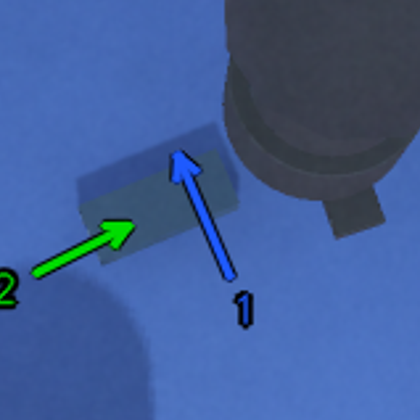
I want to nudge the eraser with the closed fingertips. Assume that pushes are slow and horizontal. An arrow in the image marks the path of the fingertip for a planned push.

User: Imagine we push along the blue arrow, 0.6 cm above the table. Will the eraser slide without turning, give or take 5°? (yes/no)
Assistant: no

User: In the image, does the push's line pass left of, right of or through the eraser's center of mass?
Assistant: Right of it

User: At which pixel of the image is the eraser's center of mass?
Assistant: [158, 207]

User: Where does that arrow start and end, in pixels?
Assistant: From [230, 276] to [178, 155]
